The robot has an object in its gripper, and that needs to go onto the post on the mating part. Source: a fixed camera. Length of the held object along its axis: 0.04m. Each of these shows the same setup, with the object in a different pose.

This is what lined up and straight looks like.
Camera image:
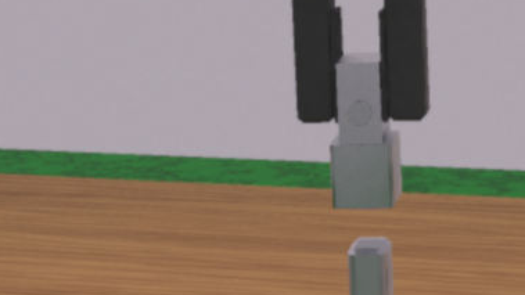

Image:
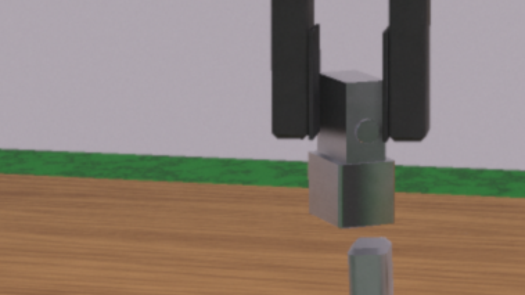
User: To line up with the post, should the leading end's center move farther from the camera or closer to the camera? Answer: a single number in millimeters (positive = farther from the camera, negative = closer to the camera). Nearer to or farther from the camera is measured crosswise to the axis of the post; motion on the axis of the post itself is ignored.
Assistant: -0.8
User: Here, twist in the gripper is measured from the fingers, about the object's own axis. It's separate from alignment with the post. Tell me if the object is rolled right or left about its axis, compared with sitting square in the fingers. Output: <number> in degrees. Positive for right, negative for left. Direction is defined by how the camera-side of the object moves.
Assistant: 30
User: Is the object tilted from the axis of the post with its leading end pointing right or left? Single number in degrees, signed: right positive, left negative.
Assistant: -2
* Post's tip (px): [369, 242]

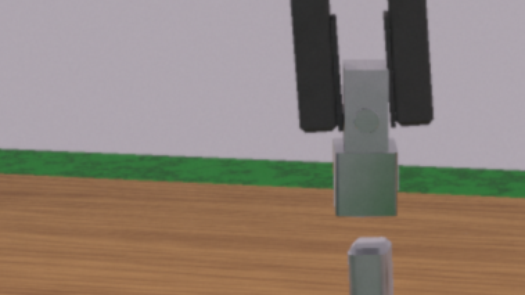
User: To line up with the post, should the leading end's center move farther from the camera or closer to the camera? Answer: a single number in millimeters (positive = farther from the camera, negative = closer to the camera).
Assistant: 4.5
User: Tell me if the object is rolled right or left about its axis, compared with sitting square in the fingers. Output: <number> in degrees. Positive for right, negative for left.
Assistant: 2
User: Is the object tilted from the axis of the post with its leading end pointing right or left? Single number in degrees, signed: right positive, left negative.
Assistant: -2
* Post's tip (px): [369, 242]

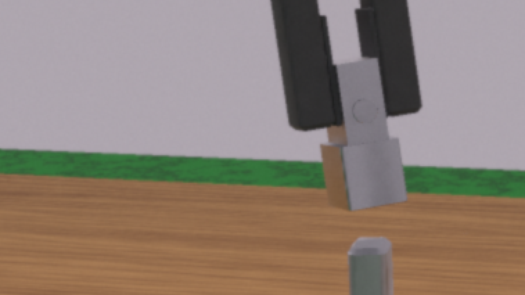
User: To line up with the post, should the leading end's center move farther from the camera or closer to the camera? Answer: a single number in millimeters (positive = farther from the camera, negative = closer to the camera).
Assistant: 0.0
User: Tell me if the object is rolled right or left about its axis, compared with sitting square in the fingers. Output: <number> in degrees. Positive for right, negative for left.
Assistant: 0
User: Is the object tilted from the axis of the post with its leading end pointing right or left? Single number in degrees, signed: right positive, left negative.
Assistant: 6
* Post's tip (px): [369, 242]

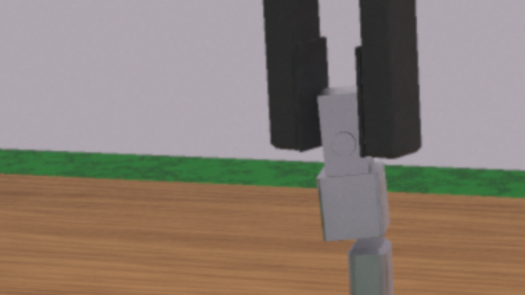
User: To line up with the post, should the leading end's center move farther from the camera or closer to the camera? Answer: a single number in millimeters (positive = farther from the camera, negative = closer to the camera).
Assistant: -0.7
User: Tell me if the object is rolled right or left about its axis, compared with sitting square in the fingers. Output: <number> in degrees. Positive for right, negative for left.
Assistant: 31
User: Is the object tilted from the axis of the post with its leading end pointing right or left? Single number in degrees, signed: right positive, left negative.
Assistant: 4
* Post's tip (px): [369, 242]

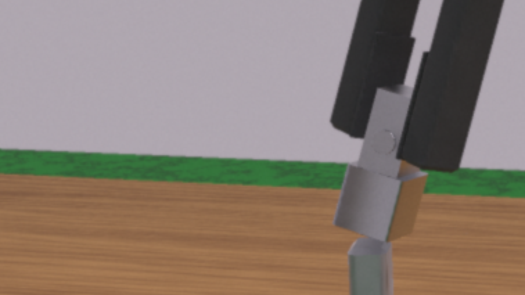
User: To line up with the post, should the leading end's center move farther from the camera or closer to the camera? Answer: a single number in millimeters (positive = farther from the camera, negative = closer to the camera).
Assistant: -1.8
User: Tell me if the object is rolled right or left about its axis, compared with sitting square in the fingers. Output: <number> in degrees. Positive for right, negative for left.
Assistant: 31
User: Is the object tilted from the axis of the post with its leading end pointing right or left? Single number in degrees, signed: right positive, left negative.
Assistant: -17
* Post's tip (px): [369, 242]

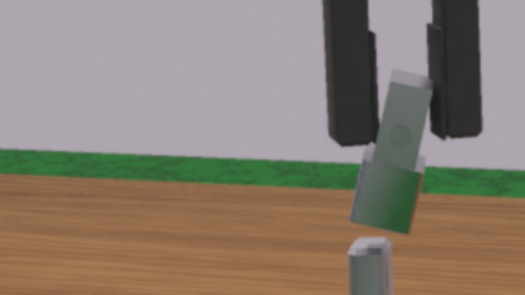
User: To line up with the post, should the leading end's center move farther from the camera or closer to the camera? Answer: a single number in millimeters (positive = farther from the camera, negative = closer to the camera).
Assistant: 7.3
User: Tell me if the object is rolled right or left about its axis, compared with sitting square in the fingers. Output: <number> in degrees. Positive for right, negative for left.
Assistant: -15
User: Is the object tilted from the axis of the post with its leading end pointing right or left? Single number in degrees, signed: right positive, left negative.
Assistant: -15
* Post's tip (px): [369, 242]

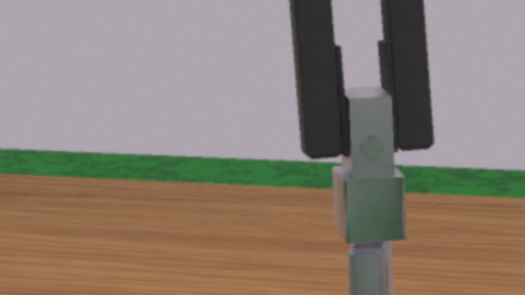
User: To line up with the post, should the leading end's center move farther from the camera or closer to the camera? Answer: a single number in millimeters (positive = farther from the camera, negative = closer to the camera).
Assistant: -2.5
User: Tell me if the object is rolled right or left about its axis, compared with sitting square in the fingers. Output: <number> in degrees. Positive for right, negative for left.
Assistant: 0
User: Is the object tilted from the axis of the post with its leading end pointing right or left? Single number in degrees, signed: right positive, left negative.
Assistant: 0
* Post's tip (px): [369, 242]
